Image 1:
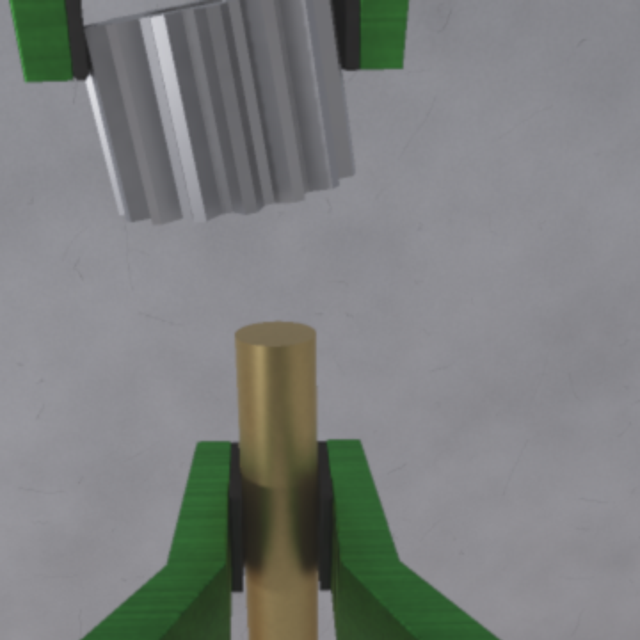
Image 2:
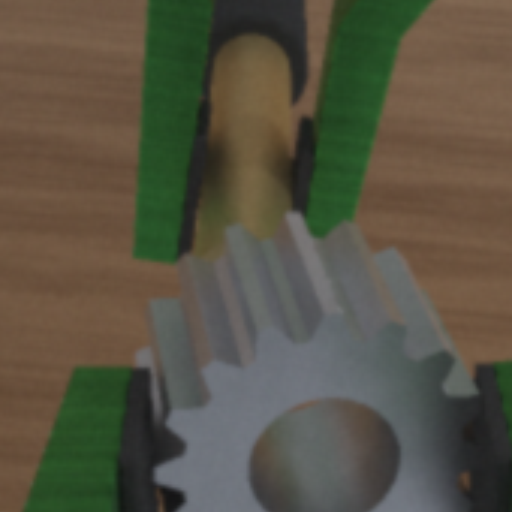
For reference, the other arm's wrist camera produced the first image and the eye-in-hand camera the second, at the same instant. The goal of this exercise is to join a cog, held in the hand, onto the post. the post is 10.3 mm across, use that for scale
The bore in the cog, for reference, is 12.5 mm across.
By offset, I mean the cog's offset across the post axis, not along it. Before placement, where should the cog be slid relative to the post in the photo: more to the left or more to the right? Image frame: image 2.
It should be slid more to the left.
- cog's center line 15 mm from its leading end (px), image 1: (210,48)
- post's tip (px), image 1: (275,333)
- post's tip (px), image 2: (242,286)
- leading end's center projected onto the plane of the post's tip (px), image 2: (286,264)
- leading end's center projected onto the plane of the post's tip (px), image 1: (243,342)
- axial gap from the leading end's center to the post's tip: 18.2 mm
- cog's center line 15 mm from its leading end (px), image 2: (315,437)
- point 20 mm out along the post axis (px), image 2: (238,385)

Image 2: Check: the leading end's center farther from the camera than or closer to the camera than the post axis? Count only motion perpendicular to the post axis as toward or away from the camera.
closer

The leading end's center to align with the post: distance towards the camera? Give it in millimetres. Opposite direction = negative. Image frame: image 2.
-2.5
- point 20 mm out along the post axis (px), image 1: (271,167)
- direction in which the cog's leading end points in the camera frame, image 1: [0.17, 0.87, 0.46]
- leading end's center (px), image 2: (286,352)
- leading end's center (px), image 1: (237,189)

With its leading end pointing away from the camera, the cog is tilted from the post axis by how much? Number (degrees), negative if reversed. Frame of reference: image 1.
+2
